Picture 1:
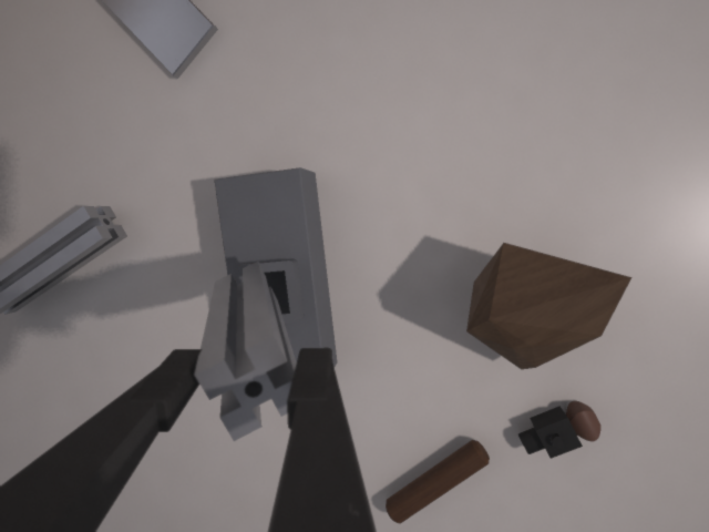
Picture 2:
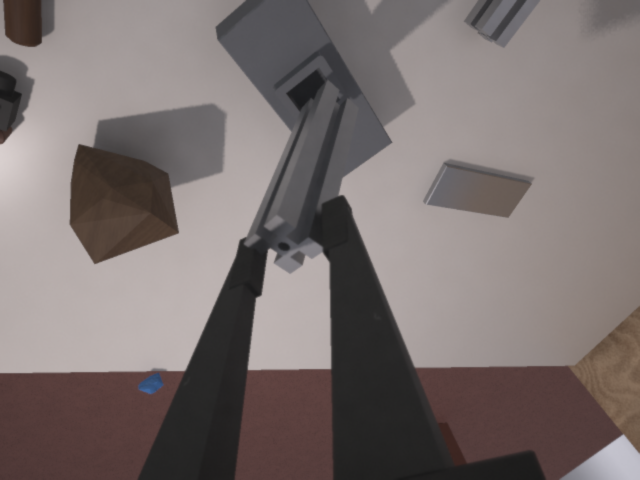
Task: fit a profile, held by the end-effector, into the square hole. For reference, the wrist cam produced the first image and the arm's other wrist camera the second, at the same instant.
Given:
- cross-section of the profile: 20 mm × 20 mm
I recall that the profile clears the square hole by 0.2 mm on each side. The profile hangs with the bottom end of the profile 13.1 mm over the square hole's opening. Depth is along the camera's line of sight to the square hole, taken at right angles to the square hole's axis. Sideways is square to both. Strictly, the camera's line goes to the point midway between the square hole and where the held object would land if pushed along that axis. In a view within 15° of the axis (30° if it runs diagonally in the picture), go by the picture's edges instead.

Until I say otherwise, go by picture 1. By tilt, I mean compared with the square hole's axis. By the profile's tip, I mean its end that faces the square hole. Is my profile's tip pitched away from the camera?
Yes.
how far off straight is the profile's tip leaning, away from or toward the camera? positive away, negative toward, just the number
+20°
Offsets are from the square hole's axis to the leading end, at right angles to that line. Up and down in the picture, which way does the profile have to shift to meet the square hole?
Down
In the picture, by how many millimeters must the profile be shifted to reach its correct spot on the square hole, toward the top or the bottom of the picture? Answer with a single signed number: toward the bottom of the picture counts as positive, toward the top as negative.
+5.0 mm
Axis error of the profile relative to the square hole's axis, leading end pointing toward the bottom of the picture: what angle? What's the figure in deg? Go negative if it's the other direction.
-14
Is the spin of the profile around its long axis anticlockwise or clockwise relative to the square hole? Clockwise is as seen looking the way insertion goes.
anticlockwise
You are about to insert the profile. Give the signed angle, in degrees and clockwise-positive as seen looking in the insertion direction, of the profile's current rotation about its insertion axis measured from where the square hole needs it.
-17°
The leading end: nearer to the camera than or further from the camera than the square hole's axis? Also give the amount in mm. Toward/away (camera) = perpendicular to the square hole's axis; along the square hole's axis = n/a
2.1 mm further
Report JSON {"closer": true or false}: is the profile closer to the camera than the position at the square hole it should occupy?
{"closer": false}
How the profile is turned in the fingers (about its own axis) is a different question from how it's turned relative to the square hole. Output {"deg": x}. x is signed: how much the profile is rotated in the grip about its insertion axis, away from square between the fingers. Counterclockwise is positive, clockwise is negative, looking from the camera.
{"deg": 23}
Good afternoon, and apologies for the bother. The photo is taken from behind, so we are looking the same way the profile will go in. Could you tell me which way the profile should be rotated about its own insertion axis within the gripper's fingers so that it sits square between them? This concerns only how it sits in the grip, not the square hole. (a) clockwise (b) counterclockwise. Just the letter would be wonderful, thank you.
a
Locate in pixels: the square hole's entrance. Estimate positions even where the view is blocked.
(266, 293)
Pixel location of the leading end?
(247, 291)
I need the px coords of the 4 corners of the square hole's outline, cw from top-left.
(243, 274), (284, 270), (290, 313), (249, 316)
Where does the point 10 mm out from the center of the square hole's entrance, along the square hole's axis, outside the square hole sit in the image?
(258, 297)
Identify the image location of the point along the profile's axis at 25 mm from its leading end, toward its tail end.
(248, 307)
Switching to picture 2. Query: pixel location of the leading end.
(329, 107)
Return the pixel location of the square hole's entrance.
(313, 96)
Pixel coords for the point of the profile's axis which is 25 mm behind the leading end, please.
(320, 135)
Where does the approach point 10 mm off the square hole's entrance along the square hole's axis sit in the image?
(318, 103)
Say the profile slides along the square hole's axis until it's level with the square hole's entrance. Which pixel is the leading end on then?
(323, 98)
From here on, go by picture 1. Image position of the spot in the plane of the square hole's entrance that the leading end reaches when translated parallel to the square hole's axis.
(258, 286)
